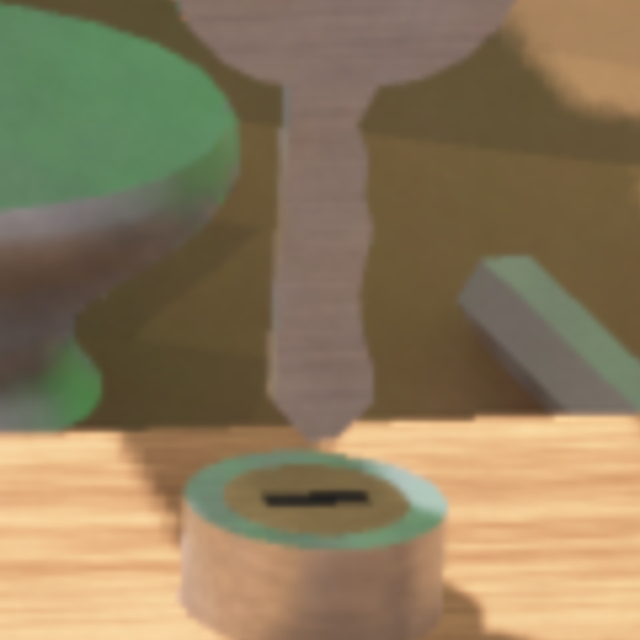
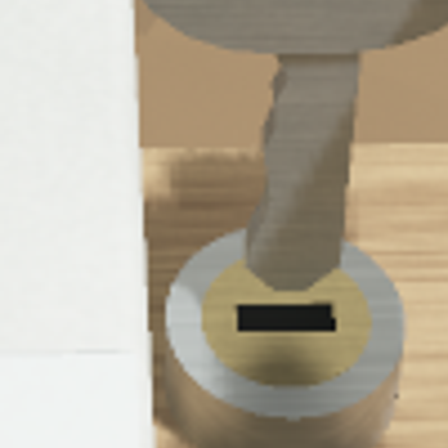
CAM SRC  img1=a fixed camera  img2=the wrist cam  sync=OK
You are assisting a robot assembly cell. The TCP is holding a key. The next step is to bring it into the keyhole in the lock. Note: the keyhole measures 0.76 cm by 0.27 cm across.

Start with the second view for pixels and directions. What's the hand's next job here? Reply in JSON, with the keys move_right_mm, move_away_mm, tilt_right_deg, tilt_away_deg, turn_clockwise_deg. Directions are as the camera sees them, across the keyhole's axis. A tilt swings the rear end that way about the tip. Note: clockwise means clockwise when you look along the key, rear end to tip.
{"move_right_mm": 0.0, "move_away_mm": 0.1, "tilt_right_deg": 0, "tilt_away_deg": 0, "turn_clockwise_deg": 0}
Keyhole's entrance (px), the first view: (316, 499)
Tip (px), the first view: (319, 435)
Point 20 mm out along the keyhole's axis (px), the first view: (330, 234)
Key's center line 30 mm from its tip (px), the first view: (341, 34)
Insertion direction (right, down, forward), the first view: [-0.03, 0.96, 0.27]
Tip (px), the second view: (289, 279)
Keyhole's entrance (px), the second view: (285, 318)
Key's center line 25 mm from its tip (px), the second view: (307, 53)
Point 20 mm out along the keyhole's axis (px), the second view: (299, 146)
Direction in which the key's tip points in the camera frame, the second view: [-0.01, 0.76, 0.65]
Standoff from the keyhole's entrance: 4.8 mm
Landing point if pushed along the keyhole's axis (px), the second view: (285, 319)
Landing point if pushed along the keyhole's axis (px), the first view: (315, 498)
